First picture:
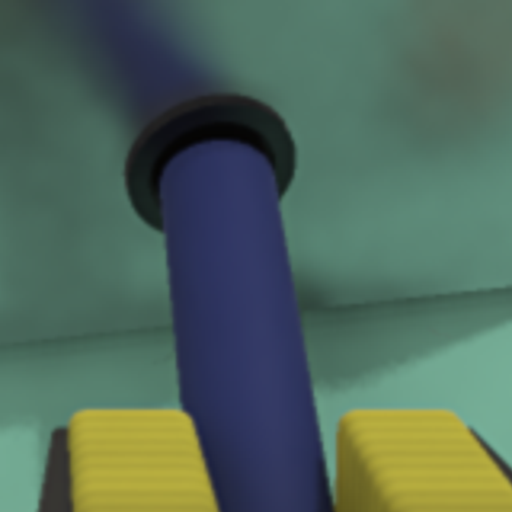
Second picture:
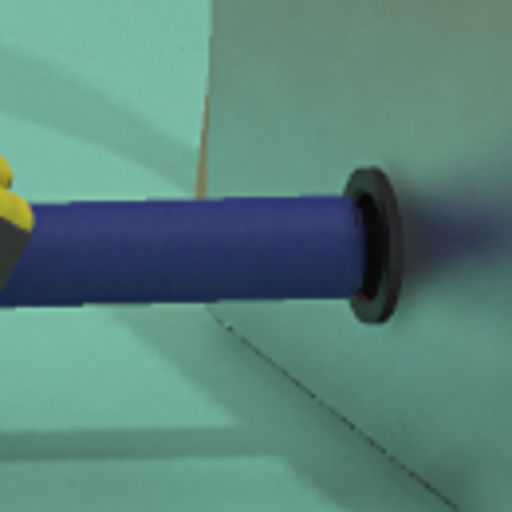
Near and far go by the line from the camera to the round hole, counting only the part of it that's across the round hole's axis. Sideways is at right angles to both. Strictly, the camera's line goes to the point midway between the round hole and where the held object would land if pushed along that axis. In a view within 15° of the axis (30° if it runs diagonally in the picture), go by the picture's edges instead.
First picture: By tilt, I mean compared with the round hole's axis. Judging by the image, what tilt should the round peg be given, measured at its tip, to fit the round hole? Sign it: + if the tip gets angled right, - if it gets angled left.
-8.7°
